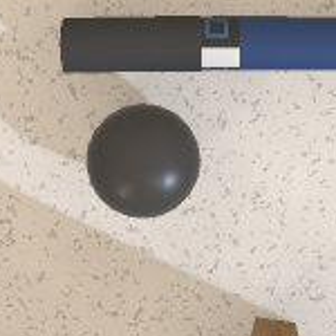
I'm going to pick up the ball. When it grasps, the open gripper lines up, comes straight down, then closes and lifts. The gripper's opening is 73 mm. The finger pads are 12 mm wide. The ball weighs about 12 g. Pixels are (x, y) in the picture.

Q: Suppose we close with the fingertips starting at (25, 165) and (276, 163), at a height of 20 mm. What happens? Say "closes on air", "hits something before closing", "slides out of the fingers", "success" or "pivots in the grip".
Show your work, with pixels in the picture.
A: Way in: clear.
The fingers overlap it by 13 mm from their tips.
Width at the pads: 32 mm
Once gripped, the pads press on it about 10° from head-on.
Weight: about 12 g
Center of mass: (143, 161), 0 mm horizontally from the middle of where it's gripped
The pads can hold that.
Answer: success
